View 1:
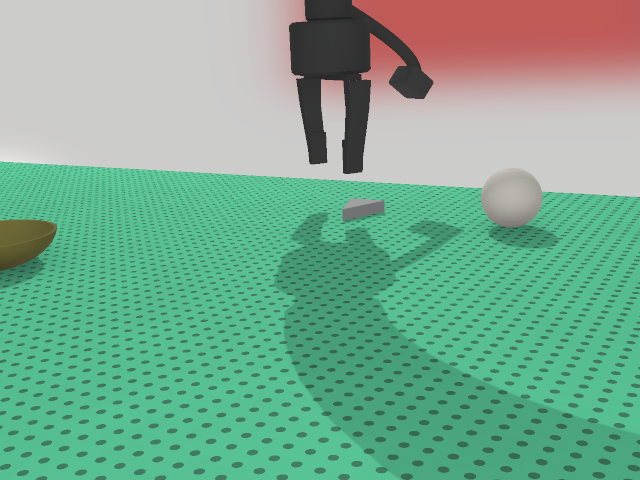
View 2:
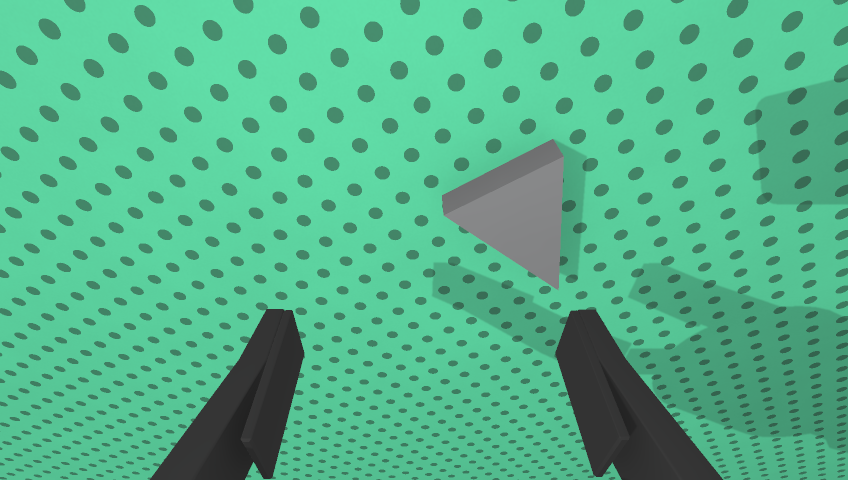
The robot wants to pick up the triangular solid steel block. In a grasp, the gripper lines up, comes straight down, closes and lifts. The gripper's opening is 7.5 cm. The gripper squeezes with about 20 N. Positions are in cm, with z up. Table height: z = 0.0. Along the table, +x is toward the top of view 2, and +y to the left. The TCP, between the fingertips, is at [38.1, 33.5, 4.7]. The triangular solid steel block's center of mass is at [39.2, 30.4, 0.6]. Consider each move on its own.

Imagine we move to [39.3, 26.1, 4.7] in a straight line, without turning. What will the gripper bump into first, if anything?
Nothing

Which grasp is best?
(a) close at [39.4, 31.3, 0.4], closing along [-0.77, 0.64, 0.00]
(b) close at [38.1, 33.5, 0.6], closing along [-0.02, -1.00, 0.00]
(a)

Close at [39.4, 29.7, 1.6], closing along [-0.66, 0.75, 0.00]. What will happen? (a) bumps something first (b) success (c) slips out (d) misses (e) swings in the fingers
d

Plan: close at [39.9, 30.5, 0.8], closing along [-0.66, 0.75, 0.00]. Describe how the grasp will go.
It's held firmly, and lifts cleanly.

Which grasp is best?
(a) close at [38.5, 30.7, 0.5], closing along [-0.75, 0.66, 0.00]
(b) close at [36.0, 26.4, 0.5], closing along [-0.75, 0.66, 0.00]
(a)

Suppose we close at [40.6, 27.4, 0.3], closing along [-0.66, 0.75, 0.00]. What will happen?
A finger hits the triangular solid steel block on the way in.

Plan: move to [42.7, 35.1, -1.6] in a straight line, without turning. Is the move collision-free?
No.
